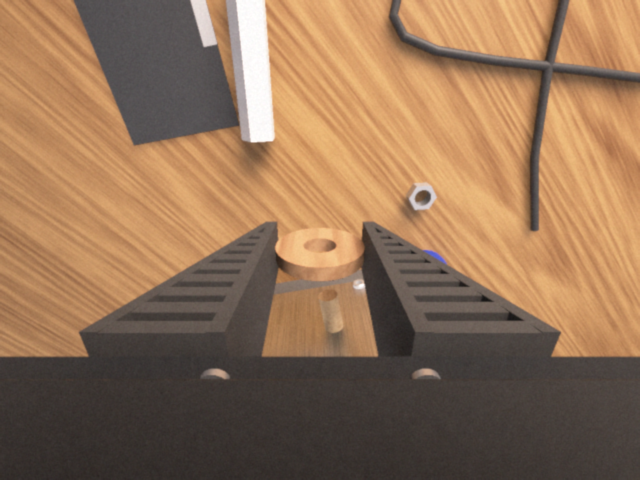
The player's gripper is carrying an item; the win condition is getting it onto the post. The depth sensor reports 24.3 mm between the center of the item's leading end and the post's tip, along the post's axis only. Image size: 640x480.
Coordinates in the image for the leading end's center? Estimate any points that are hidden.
(320, 258)
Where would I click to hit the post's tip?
(327, 295)
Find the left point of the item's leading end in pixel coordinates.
(276, 260)
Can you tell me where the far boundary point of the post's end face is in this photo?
(326, 289)
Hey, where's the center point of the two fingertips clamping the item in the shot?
(320, 242)
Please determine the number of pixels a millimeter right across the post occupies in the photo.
2.3
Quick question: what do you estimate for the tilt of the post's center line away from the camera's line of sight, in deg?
55°
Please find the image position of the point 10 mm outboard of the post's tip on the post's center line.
(324, 276)
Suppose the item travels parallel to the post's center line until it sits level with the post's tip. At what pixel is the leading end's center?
(330, 309)
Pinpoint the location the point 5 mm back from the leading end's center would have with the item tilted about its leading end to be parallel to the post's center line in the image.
(317, 246)
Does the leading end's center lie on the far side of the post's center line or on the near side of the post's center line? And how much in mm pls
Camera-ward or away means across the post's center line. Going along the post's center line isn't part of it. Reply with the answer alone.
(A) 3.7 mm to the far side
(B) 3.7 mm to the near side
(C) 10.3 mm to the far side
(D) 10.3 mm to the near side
D
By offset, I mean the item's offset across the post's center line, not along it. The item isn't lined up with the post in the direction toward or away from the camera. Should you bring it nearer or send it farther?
Farther
